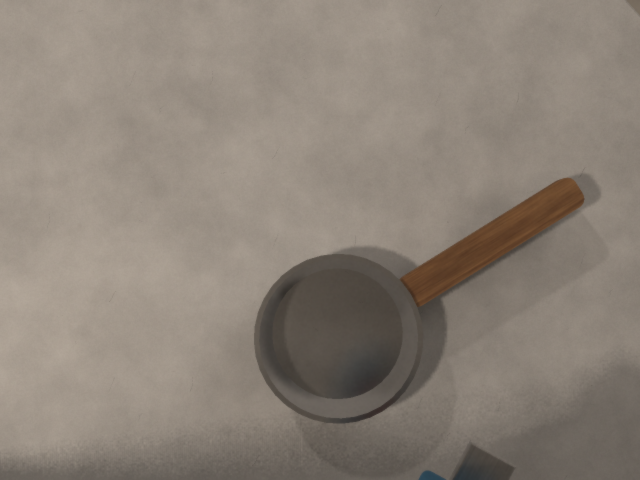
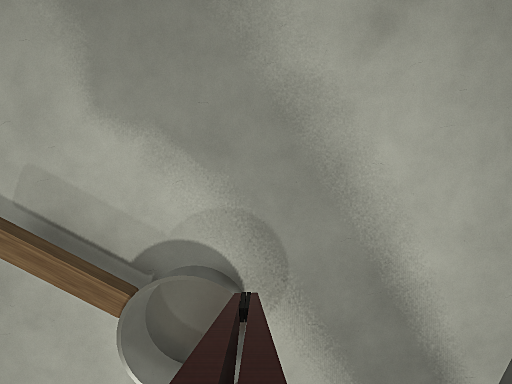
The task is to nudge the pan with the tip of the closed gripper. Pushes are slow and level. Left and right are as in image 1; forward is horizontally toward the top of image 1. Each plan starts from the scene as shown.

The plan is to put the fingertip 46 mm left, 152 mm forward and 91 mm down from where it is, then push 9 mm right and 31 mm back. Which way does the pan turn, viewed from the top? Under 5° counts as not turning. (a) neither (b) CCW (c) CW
a

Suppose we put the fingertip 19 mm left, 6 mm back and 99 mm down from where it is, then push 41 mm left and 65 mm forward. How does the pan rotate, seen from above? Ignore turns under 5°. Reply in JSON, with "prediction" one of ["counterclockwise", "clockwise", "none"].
{"prediction": "clockwise"}

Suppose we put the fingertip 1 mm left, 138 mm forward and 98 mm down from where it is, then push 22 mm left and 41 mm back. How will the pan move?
It slides along with almost no turn.

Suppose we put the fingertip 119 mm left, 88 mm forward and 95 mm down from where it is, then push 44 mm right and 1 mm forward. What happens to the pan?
It slides along with almost no turn.

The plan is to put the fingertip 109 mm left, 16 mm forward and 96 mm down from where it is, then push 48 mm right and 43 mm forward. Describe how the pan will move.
It slides along with almost no turn.

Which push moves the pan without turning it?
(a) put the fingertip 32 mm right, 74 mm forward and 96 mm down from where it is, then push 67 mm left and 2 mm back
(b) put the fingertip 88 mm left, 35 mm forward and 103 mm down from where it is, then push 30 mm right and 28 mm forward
(b)

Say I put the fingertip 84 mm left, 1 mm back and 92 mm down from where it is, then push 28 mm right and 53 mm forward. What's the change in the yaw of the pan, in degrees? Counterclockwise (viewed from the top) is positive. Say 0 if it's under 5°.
0
